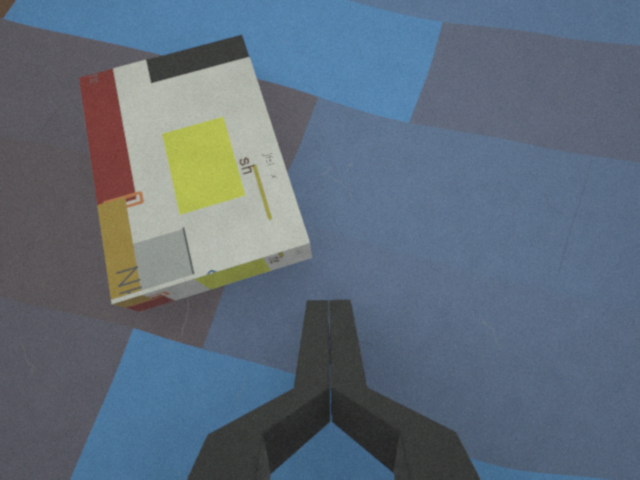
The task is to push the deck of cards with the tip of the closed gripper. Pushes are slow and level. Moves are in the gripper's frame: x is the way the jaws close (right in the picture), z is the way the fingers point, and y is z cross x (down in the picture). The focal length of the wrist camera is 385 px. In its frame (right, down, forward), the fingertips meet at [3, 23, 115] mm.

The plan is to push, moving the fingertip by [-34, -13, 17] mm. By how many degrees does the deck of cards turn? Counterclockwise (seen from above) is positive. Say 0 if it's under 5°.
-11

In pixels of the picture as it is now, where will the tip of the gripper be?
[220, 251]

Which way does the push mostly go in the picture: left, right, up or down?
left

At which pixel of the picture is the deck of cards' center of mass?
[193, 165]

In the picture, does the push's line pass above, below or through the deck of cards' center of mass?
Below it
